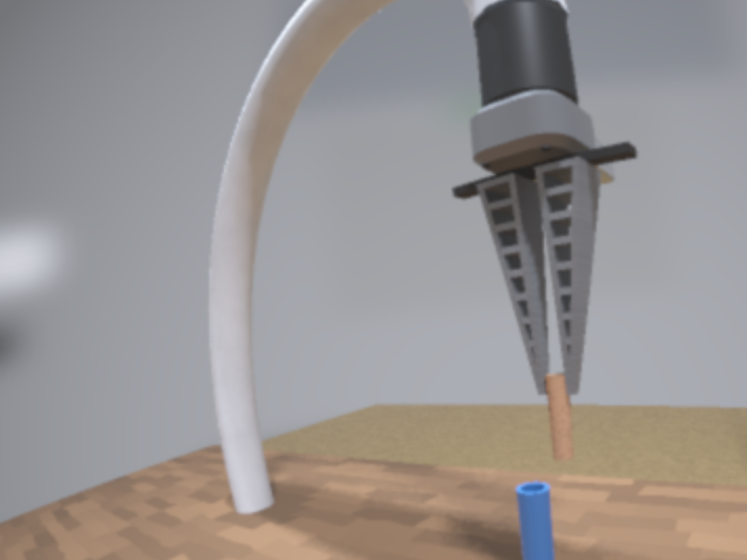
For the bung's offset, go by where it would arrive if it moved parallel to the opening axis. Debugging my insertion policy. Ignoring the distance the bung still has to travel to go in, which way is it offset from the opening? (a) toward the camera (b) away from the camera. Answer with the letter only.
b
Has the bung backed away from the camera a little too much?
Yes
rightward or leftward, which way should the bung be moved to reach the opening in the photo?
leftward
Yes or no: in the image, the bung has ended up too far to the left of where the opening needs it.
No
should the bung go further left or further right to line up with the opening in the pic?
further left
